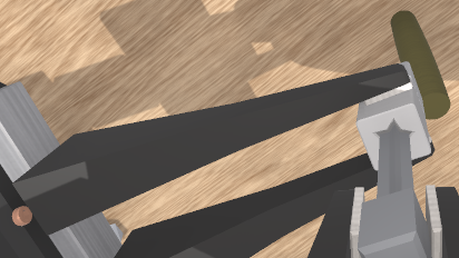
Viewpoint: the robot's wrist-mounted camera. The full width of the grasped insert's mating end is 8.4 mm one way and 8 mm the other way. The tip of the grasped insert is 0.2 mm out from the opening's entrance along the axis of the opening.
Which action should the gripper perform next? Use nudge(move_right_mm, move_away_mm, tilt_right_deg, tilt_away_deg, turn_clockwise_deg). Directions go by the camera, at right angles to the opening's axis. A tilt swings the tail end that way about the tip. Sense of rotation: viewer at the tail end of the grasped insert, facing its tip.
nudge(-0.2, 0.1, 0, 0, 0)
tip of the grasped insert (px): (394, 138)
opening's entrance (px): (394, 138)
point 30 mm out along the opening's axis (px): (395, 202)
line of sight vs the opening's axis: 28°
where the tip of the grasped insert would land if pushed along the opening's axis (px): (394, 138)
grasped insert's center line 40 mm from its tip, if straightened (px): (396, 232)
